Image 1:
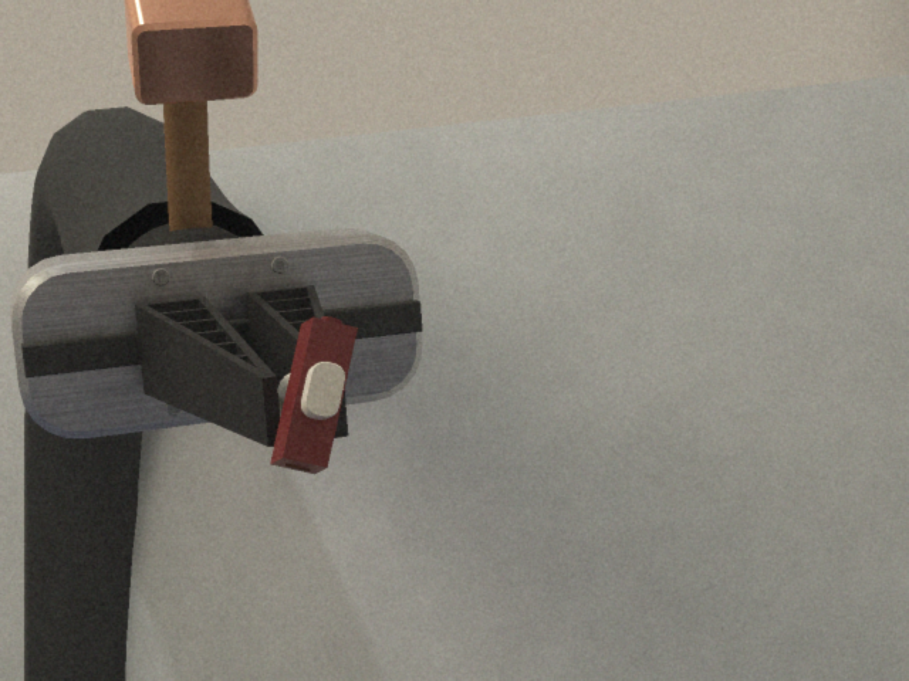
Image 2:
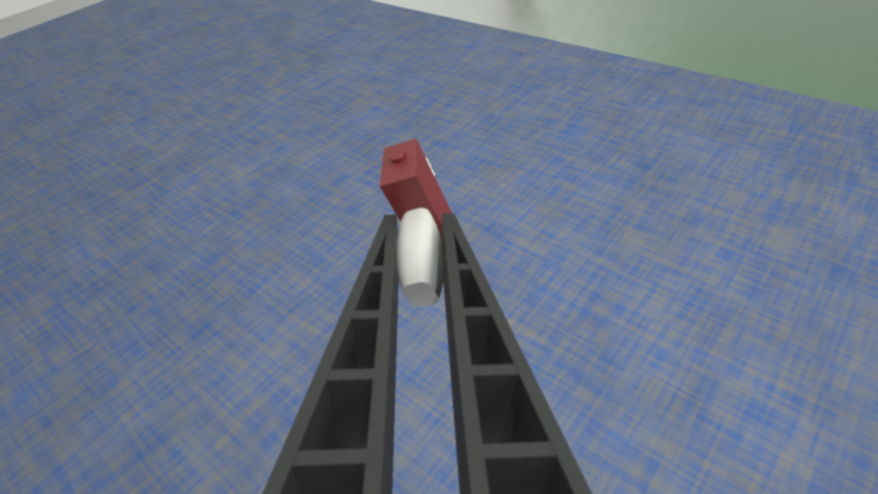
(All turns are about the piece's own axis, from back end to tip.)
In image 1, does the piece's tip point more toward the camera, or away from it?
toward
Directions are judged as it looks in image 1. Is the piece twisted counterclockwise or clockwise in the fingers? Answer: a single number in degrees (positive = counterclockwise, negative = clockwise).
-20.2
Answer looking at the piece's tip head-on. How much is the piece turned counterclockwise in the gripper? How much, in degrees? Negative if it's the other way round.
-20.2
